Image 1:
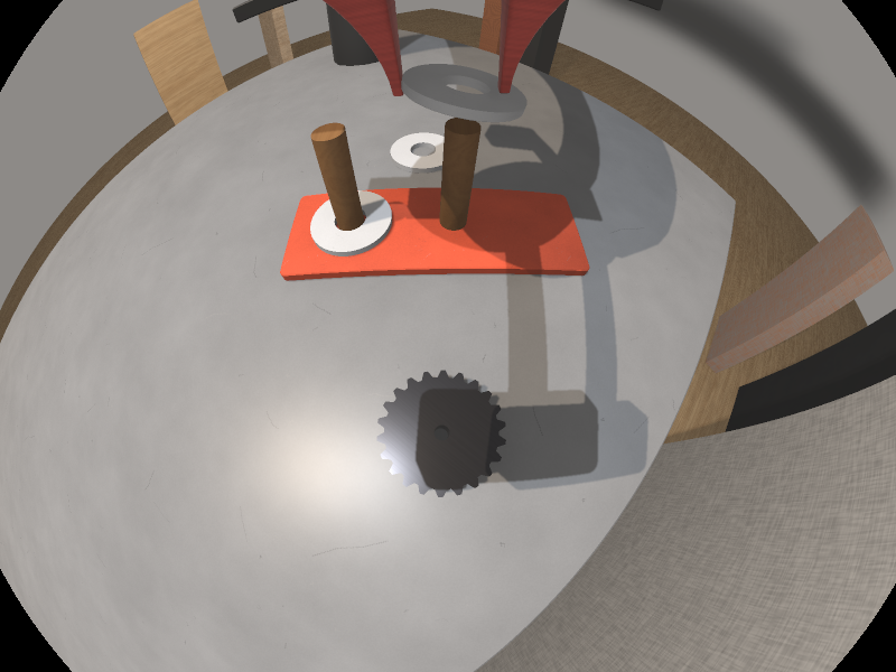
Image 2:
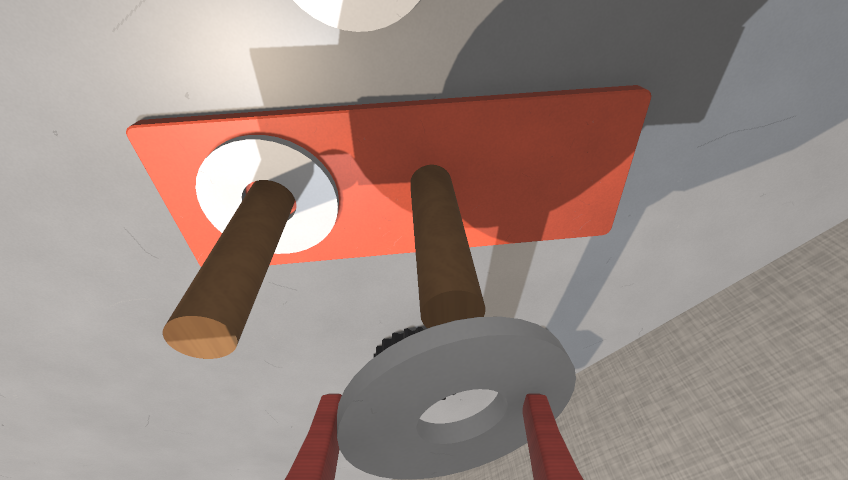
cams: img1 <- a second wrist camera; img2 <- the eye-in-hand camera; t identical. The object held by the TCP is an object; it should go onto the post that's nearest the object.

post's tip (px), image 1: (463, 125)
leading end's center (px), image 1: (463, 93)
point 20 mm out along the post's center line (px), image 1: (467, 82)
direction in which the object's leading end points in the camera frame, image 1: [-0.20, 0.41, 0.89]
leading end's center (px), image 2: (456, 397)
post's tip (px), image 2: (453, 313)
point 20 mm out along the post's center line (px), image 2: (468, 400)
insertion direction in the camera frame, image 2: [-0.09, -0.59, 0.80]
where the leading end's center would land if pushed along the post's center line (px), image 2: (446, 326)
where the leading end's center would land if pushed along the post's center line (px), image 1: (459, 130)
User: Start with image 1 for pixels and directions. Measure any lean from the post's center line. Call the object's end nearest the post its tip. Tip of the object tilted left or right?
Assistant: Left
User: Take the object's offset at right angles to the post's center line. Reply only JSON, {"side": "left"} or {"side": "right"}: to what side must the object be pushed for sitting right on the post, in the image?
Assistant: {"side": "right"}
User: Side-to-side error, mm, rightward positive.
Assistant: -1.0 mm
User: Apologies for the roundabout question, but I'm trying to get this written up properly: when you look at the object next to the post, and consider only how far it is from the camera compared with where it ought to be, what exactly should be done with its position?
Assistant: Move it farther from the camera
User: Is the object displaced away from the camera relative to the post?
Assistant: No
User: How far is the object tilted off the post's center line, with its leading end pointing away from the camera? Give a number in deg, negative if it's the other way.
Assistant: -2
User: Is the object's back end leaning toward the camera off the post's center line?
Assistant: no
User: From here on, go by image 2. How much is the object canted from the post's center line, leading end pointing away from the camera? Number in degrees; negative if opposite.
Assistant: 1
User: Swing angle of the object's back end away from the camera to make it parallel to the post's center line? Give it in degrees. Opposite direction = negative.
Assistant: 1
